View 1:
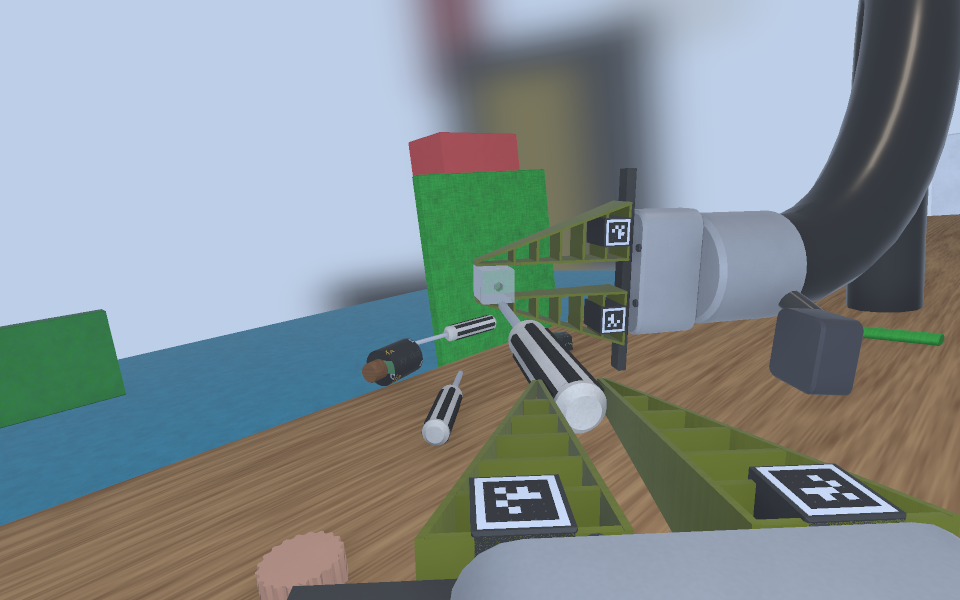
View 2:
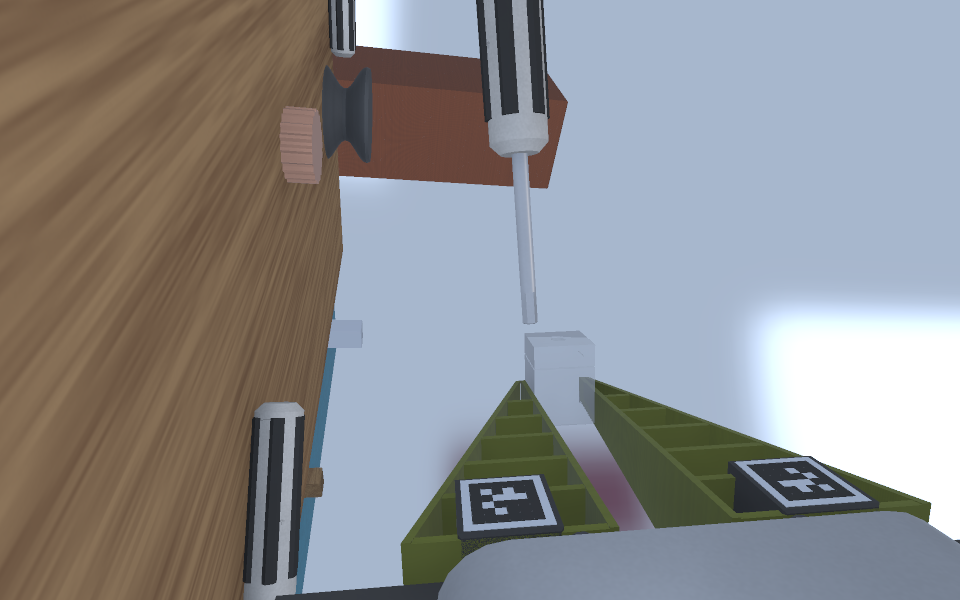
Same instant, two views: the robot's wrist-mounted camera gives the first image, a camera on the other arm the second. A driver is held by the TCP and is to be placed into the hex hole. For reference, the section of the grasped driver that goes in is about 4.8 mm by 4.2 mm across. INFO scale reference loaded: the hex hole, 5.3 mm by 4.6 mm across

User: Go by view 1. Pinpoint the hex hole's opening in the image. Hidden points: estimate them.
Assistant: [498, 287]

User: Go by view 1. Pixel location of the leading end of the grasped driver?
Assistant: [502, 305]

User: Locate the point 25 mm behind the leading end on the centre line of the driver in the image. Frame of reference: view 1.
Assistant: [512, 318]

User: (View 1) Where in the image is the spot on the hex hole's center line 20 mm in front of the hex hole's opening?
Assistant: [508, 294]

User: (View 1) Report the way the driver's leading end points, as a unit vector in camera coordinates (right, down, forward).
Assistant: [-0.17, -0.26, 0.95]

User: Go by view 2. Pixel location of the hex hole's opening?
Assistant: [558, 338]

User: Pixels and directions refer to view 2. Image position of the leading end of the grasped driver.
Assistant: [530, 323]

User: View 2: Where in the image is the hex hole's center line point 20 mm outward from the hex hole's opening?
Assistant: [557, 276]

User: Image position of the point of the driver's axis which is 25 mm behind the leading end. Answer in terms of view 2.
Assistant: [525, 243]

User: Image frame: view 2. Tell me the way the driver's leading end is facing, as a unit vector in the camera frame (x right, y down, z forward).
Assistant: [0.08, 0.99, 0.13]

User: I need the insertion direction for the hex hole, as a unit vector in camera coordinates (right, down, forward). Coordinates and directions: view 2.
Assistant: [0.03, 0.98, 0.18]

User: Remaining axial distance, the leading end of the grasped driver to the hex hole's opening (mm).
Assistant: 5.6 mm

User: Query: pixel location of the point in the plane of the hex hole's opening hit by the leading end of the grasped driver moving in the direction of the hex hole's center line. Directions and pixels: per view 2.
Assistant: [530, 340]

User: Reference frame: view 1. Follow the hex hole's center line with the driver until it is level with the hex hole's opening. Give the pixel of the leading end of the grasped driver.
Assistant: [499, 302]

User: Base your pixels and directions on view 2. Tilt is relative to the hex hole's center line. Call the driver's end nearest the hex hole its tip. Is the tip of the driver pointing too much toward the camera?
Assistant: Yes

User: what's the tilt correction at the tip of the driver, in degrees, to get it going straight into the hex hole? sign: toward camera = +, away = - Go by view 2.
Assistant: -2°

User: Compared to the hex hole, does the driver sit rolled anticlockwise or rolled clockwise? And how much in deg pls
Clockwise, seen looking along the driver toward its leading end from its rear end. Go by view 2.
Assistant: Unclear from this view: probably between 6 deg clockwise and 22 deg anticlockwise. A closer look or another angle would help.

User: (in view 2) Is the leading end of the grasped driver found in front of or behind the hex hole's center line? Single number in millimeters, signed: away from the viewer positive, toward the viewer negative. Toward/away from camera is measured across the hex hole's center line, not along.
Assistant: -2.2

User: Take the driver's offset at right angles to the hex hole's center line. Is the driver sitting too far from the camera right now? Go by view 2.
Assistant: No

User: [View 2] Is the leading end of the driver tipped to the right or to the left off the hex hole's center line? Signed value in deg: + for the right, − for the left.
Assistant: 3

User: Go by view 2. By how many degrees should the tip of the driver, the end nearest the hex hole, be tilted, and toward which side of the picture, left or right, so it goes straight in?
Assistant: 3° to the left

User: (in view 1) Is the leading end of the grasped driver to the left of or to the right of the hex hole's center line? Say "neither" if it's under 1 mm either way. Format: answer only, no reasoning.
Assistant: neither
